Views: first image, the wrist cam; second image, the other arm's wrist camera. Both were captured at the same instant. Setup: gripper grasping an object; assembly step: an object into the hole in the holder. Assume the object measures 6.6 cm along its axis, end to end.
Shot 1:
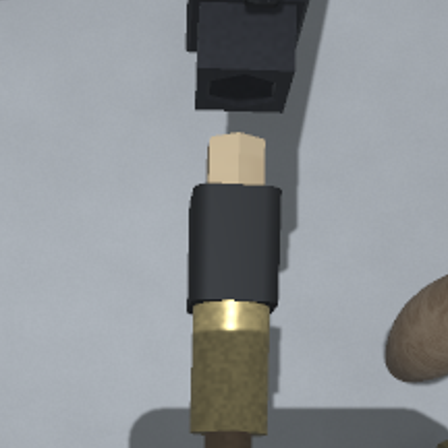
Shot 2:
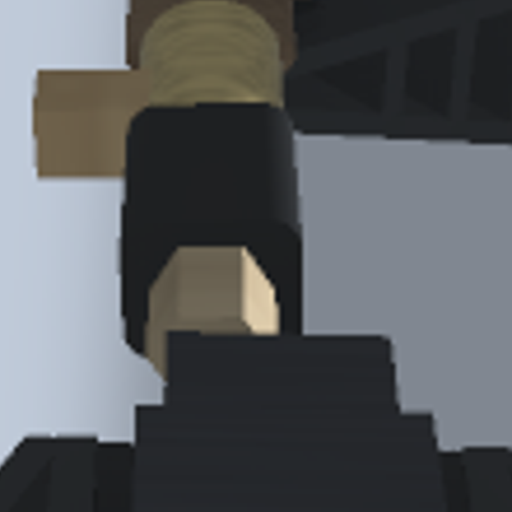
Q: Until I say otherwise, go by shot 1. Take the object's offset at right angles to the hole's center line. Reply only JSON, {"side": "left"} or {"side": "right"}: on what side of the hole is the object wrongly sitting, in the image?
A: {"side": "left"}

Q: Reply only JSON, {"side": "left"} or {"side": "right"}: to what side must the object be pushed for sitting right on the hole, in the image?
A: {"side": "right"}

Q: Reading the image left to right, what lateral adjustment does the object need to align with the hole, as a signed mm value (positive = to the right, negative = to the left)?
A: +1 mm

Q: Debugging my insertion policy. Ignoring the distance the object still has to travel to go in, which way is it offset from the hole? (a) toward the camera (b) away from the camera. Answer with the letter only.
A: b

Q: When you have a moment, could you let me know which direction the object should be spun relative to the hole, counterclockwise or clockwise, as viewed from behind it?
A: Counterclockwise

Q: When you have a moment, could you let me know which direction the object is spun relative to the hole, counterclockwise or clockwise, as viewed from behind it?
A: Clockwise

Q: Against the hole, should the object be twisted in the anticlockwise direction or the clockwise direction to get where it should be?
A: anticlockwise
